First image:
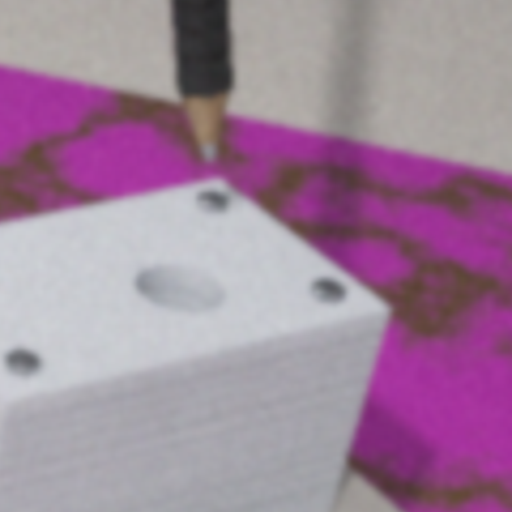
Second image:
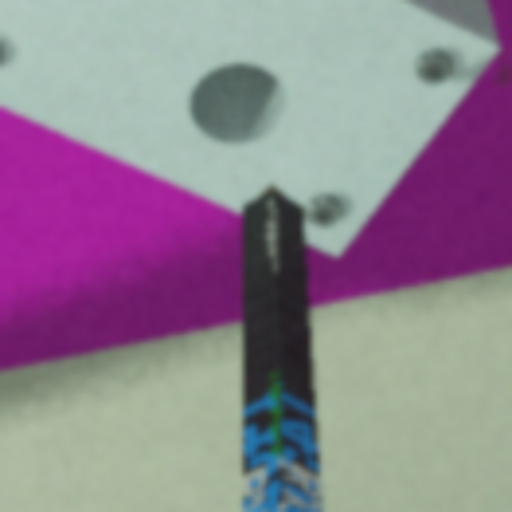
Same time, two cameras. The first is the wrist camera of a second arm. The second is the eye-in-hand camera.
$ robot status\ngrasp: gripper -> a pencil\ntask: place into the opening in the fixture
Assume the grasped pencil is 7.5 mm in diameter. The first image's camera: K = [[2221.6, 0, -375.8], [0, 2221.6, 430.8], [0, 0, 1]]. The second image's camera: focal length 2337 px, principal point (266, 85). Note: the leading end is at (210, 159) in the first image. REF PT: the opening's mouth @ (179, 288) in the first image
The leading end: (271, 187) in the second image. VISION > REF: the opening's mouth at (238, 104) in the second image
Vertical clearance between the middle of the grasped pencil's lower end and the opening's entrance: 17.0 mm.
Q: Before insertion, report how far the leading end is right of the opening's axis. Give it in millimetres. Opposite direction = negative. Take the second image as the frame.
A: +2.8

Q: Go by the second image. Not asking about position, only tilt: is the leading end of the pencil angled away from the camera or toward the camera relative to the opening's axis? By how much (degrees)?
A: Away, 15°

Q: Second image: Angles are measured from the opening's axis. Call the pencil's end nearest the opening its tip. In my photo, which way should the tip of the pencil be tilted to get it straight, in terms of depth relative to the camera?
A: Toward the camera

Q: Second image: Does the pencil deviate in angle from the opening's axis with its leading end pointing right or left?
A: Right

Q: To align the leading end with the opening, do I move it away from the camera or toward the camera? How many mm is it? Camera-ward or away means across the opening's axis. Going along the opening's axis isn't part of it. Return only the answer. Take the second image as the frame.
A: Away, 0.5 mm

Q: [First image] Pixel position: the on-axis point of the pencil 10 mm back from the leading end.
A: (204, 83)

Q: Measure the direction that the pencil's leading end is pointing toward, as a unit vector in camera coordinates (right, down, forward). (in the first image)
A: [0.19, 0.85, 0.50]

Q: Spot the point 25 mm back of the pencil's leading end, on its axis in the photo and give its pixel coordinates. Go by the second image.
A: (274, 283)

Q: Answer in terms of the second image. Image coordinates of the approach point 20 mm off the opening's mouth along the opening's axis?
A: (248, 210)

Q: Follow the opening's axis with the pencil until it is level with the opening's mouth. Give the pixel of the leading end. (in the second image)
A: (261, 98)

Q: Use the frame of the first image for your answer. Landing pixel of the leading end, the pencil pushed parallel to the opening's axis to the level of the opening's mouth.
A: (182, 277)

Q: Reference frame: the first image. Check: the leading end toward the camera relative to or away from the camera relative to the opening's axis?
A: Away

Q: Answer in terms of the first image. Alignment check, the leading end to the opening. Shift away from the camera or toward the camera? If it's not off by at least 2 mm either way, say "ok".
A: Toward

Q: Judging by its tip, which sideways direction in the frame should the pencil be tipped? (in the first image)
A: Left

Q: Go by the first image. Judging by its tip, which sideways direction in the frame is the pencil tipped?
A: Right
